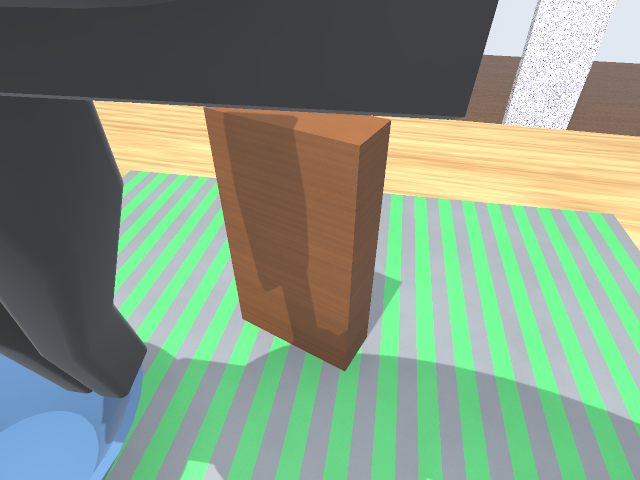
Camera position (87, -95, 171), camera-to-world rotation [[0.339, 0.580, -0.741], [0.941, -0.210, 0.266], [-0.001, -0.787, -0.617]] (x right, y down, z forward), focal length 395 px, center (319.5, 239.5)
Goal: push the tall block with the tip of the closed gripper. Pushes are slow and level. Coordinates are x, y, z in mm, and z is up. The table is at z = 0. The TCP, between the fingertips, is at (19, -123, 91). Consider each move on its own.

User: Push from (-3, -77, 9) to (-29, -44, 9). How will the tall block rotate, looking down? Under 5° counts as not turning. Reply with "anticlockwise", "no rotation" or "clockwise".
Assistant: anticlockwise

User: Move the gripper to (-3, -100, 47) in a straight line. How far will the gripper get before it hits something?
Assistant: All the way
